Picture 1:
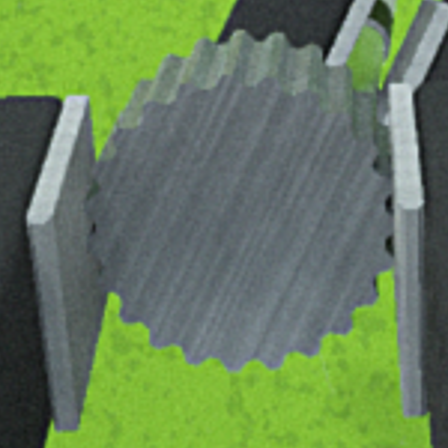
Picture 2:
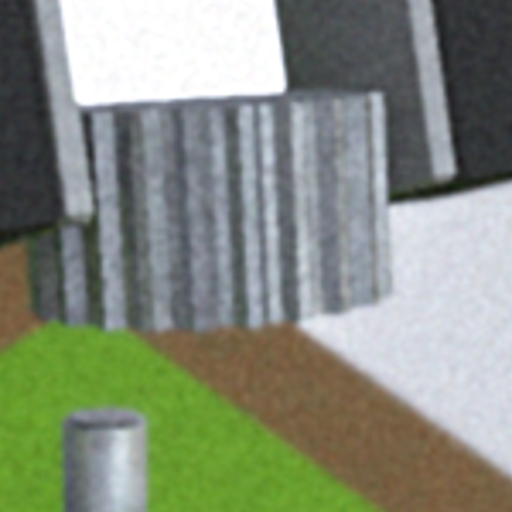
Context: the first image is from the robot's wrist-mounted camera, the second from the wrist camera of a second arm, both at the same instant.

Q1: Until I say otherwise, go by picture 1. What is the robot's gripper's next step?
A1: Swing the held knob's rear end 3° to the left, pivoting on its leading end. Move the held knob 7 mm to the right and 2 mm away from the viewer. Then guide it straight on.
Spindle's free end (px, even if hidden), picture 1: (335, 173)
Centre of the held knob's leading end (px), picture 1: (252, 167)
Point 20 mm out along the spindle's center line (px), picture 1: (317, 261)
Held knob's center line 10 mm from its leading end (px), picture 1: (244, 209)
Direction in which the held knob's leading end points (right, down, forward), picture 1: [-0.02, -0.19, 0.98]
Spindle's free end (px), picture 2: (104, 414)
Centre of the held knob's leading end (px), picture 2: (211, 299)
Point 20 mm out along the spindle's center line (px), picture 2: (100, 123)
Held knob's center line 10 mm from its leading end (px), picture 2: (203, 153)
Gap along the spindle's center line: 8 mm
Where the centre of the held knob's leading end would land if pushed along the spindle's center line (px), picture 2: (211, 415)
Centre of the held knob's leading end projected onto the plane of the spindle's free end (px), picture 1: (263, 137)
